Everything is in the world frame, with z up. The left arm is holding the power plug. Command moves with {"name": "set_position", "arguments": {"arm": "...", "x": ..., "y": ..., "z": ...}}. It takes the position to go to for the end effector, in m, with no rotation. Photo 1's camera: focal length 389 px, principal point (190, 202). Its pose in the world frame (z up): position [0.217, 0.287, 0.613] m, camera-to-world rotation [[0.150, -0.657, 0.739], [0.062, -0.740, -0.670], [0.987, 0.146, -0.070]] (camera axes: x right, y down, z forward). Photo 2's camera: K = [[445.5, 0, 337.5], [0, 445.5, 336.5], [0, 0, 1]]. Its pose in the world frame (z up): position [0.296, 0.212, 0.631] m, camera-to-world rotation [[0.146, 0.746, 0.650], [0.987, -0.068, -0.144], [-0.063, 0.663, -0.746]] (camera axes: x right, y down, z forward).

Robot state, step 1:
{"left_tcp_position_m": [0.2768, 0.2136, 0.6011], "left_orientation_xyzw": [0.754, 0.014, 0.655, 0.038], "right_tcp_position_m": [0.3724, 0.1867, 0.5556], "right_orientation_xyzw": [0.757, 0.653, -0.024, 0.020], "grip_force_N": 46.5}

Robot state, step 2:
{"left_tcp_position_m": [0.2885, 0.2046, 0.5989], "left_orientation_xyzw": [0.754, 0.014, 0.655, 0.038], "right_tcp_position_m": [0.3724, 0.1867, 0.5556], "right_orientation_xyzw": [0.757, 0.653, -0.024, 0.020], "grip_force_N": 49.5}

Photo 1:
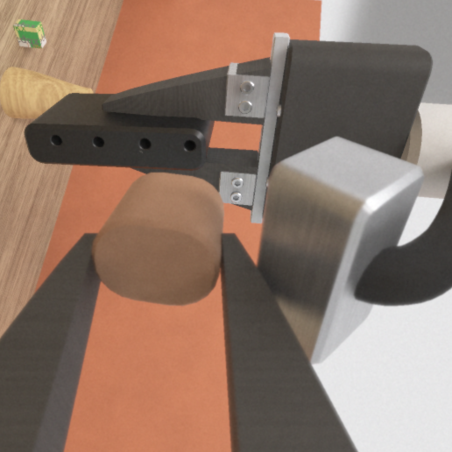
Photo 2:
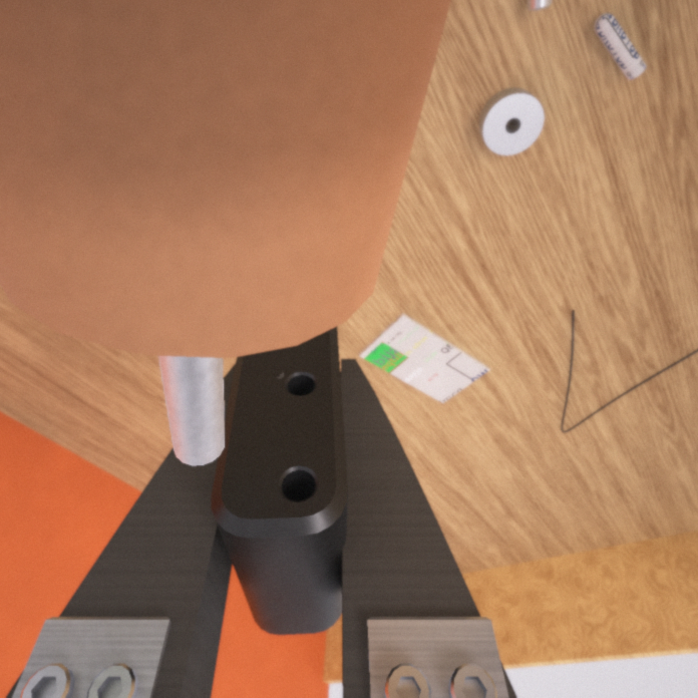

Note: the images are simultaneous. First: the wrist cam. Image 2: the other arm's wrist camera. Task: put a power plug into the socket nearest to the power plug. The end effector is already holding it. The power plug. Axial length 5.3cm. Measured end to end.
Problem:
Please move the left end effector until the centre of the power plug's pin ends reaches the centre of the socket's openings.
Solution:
{"name": "set_position", "arguments": {"arm": "left", "x": 0.3124, "y": 0.2063, "z": 0.5886}}
